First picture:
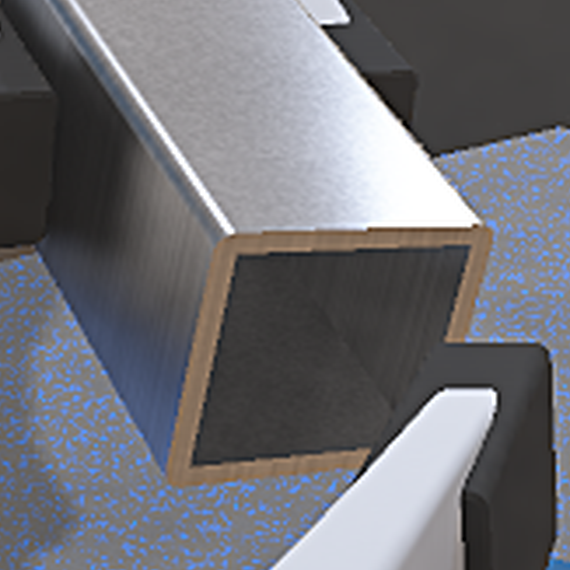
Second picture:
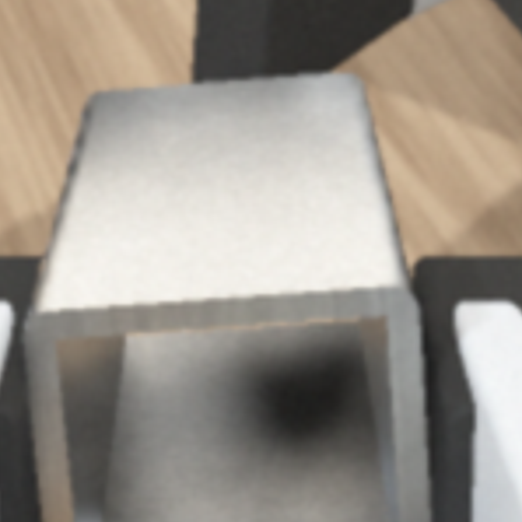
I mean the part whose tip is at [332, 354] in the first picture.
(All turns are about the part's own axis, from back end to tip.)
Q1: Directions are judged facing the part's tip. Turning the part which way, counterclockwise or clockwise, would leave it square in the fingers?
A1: counterclockwise
